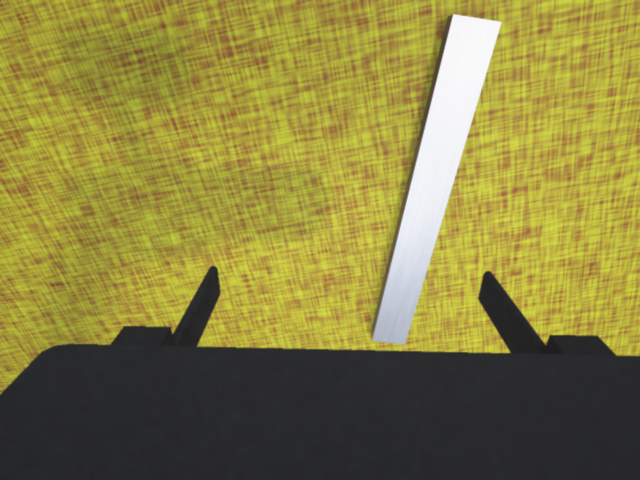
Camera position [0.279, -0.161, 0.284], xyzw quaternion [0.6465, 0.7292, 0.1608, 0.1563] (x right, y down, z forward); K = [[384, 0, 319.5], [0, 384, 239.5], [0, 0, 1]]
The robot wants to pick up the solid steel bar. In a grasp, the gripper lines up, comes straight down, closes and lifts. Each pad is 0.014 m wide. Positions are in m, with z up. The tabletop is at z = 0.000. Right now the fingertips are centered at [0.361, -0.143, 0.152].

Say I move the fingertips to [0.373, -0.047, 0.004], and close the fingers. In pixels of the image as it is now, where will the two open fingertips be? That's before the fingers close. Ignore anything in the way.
[392, 206] and [529, 208]

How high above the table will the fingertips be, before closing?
0.004 m

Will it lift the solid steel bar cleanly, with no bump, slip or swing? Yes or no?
Yes
